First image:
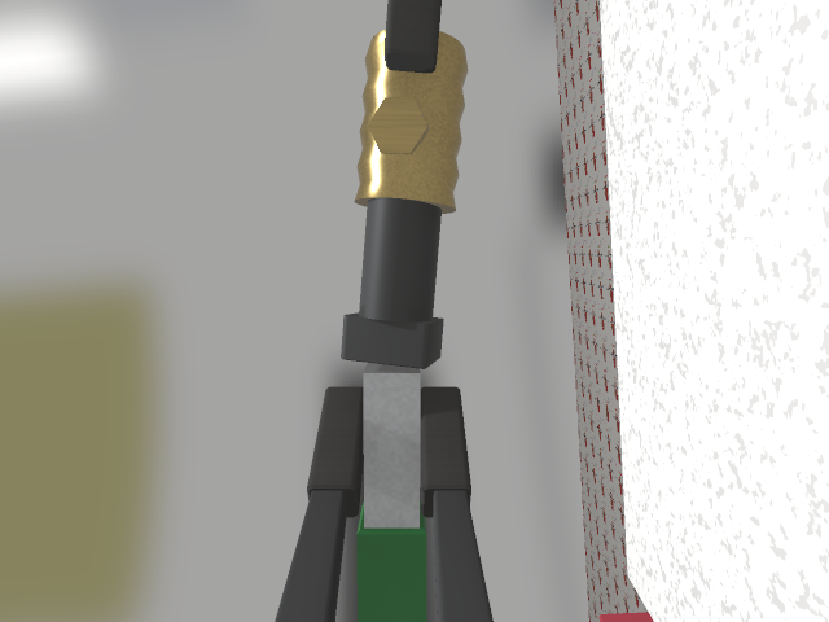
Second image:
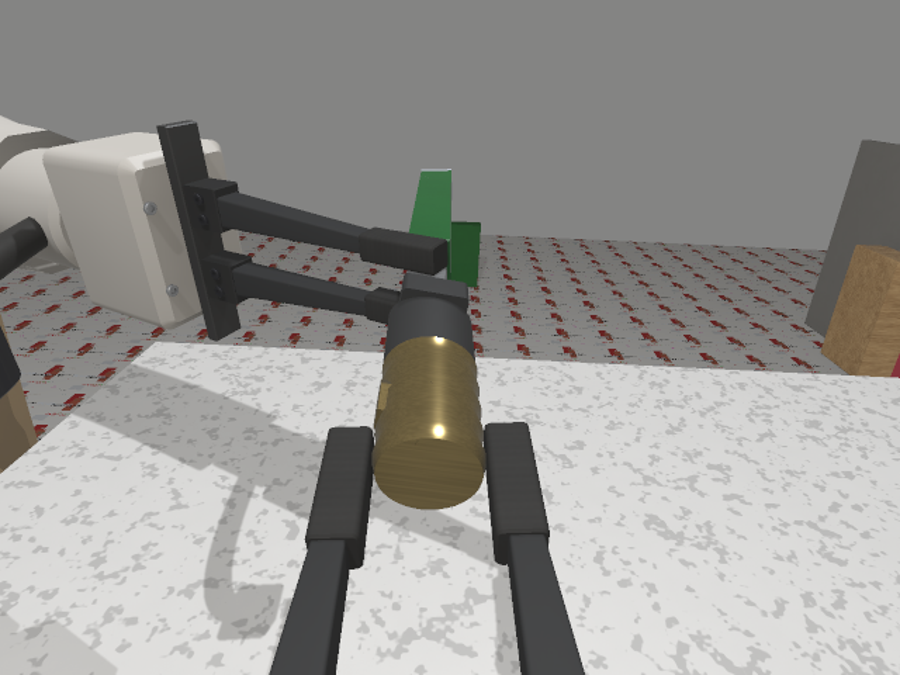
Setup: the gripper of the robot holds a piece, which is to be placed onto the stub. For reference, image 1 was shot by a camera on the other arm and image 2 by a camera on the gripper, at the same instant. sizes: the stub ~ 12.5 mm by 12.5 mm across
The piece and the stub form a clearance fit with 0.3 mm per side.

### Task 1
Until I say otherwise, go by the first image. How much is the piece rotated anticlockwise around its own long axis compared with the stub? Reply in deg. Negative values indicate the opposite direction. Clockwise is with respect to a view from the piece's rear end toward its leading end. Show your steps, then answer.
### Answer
Across its leading end, its midline runs from (353, 353) to (434, 363)
Matched to the stub, that would run from (351, 355) to (435, 361)
So it's rolled about 13° clockwise
=> -13
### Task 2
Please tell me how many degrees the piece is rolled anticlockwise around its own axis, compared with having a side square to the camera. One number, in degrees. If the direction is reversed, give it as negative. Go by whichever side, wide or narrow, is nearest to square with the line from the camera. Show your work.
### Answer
Across its leading end, its midline runs from (353, 353) to (434, 363)
Square to the camera, that would run from (351, 355) to (435, 361)
So it's rolled about 14° clockwise
=> -14
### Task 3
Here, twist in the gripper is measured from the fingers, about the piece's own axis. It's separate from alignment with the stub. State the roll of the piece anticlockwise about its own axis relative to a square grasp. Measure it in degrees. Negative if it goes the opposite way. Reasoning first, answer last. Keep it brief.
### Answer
Across its leading end, its midline runs from (353, 353) to (434, 363)
Square in the fingers, that would run from (351, 355) to (435, 361)
So it's rolled about 13° clockwise
=> -13
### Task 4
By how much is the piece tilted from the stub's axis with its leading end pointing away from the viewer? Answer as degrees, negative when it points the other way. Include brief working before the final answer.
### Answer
Leading end at (393, 358)
50 mm back along its center line: (410, 141)
If it were straight, that would be at (392, 139)
The difference has a component of 1.2 px away from the viewer
At about 1.0 px/mm, that's 1.2 / 1.0 = 1.2 mm
Its rear end leans asin(1.2 / 50) = 1° that way, so its leading end points toward the viewer
=> -1
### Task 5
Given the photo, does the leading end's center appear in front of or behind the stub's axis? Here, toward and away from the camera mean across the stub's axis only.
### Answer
Behind
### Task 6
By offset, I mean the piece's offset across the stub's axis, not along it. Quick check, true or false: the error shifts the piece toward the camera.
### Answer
False
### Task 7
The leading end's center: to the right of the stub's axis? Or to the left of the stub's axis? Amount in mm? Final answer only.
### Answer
Right, 0.2 mm
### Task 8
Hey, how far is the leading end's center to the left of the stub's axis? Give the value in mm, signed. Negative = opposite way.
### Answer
-0.2
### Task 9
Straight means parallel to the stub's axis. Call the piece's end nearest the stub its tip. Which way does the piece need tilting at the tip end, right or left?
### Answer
Right
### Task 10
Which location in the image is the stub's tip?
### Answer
(392, 367)
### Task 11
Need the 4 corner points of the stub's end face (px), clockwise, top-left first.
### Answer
(367, 362), (419, 362), (420, 373), (363, 373)
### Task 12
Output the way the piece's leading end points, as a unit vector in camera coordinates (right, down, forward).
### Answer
[-0.08, 0.99, 0.06]
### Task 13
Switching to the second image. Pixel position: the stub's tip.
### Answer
(425, 302)
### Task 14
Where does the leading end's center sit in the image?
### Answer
(430, 304)
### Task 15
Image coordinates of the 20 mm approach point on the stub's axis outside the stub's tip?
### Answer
(422, 332)
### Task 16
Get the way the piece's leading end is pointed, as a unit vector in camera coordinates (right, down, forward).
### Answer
[-0.02, -0.55, 0.83]
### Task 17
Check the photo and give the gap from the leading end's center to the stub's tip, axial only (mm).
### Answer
1.8 mm
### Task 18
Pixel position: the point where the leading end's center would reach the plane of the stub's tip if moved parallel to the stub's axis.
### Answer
(430, 302)
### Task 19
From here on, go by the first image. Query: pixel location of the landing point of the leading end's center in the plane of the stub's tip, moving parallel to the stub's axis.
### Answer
(393, 366)
